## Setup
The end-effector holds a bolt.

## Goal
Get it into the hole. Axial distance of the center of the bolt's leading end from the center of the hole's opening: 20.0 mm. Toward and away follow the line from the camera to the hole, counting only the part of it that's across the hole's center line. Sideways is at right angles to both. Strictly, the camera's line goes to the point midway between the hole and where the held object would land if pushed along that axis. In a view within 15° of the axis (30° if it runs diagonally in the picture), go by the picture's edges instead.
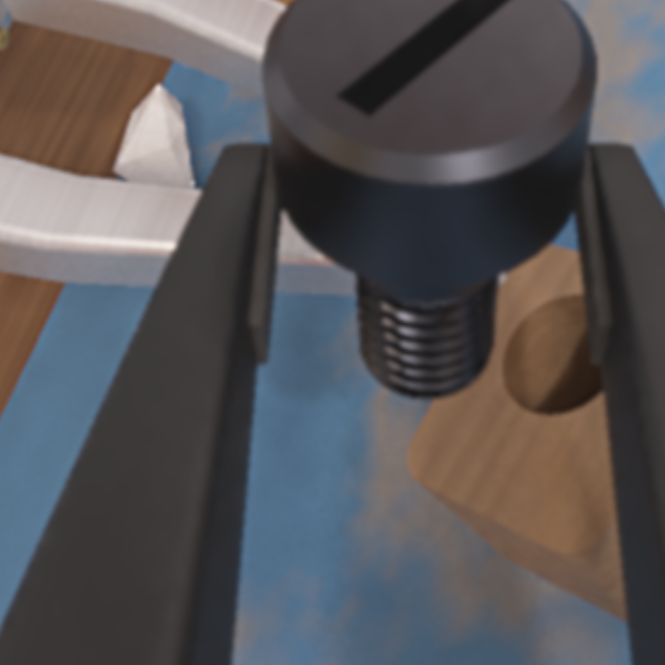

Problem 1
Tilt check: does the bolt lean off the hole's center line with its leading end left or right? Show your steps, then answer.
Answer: Leading end at [426, 343]
50 mm back along its center line: [429, 101]
If it were straight, that would be at [223, 138]
The difference has a component of 174.8 px right
At about 8.42 px/mm, that's 174.8 / 8.42 = 20.8 mm
Its top leans asin(20.8 / 50) = 25° that way, so its leading end points left
Answer: Left
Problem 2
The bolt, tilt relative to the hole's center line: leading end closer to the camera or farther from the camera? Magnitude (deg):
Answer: 17° farther
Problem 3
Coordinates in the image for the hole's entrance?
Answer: [562, 353]
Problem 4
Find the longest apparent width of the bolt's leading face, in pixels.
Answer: 125
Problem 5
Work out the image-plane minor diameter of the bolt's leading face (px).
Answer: 106
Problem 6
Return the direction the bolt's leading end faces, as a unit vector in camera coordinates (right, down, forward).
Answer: [0.00, 0.72, 0.69]
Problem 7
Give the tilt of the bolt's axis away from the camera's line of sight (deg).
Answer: 34
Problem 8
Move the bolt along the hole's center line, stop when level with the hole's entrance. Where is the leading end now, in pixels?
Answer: [489, 408]
